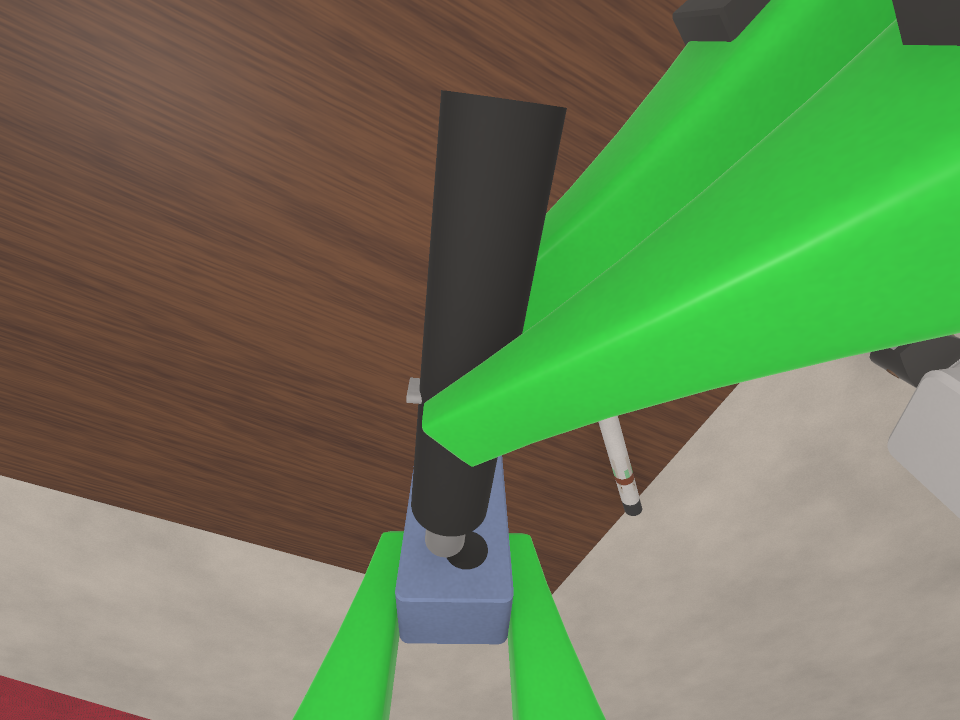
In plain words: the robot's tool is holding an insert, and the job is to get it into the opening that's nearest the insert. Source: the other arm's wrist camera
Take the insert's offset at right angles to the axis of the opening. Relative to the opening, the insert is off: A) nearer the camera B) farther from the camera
B
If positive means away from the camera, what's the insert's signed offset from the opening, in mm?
+1.3 mm
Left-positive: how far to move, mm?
-4.6 mm
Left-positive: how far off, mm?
4.6 mm
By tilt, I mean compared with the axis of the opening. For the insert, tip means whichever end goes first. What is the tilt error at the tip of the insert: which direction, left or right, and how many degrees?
Left, 5.1°
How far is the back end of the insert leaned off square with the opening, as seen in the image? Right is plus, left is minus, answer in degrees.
5.1°
